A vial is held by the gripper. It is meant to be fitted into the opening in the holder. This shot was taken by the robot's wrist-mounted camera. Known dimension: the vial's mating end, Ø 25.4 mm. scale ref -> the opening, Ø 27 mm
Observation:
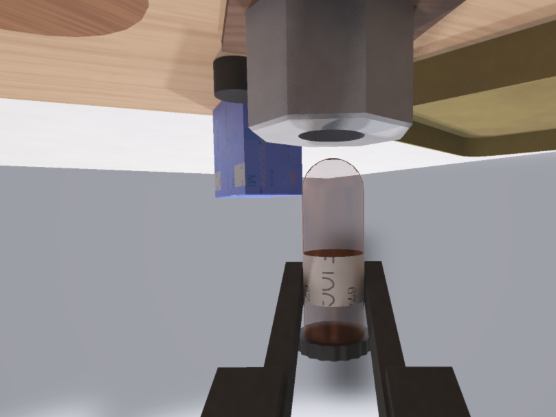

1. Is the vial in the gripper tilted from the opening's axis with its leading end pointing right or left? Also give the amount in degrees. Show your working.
Leading end at (332, 158)
50 mm back along its center line: (333, 280)
If it were straight, that would be at (333, 280)
The difference has a component of 0.0 px right
At about 2.41 px/mm, that's 0.0 / 2.41 = 0.0 mm
Its back end leans asin(0.0 / 50) = 0° that way
Answer: 0°
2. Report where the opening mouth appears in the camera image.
(331, 136)
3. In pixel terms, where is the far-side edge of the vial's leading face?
(332, 159)
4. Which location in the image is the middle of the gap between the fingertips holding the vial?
(333, 275)
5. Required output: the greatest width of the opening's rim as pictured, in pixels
66 px
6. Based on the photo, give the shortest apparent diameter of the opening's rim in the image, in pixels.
12 px
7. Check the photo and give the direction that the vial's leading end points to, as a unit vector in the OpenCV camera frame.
[-0.01, -1.00, -0.08]
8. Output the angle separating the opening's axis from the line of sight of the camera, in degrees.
80°
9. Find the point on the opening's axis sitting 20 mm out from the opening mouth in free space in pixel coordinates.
(331, 186)
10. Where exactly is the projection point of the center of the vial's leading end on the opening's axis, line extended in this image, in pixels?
(331, 158)
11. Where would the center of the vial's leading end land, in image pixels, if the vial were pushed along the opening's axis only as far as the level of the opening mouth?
(332, 135)
